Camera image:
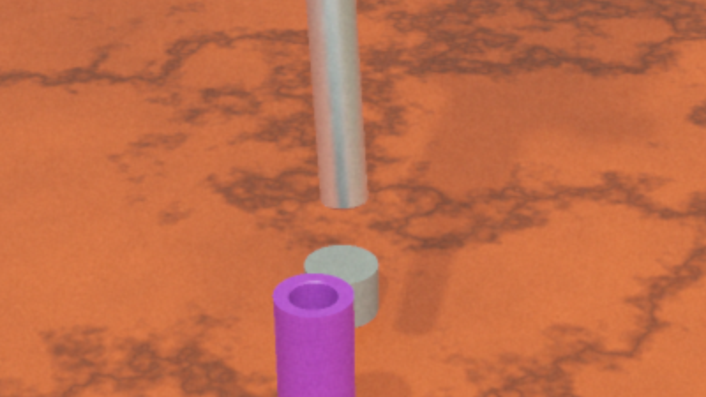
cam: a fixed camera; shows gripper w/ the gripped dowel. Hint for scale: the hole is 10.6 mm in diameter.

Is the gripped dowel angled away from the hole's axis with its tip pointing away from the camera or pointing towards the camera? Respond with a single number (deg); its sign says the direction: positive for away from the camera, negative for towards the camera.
-6.8
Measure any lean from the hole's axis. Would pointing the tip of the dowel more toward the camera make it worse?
Yes
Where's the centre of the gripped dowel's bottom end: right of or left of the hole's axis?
right
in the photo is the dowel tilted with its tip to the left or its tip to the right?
right
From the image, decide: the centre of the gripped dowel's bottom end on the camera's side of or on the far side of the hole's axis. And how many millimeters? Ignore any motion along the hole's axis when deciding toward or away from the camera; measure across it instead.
far side, 15.4 mm
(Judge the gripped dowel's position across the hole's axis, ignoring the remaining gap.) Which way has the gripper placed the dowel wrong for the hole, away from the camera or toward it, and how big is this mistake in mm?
Away from the camera, 15.4 mm.
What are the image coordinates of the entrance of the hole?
(313, 294)
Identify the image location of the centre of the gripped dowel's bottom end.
(344, 202)
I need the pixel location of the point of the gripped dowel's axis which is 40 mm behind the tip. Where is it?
(332, 19)
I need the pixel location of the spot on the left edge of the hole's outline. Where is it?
(288, 295)
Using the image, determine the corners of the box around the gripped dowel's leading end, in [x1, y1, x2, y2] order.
[325, 194, 364, 210]
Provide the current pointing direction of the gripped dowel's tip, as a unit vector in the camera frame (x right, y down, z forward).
[0.06, 0.87, 0.50]
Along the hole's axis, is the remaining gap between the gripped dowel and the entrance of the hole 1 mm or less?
no
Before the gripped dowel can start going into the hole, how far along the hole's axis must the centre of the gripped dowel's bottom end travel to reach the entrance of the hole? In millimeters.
13.4 mm
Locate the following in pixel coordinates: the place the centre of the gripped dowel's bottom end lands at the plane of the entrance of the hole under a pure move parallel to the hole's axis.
(345, 256)
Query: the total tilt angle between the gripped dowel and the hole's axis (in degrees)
7.3°
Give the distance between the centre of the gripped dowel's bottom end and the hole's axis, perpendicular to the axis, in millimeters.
16.9 mm
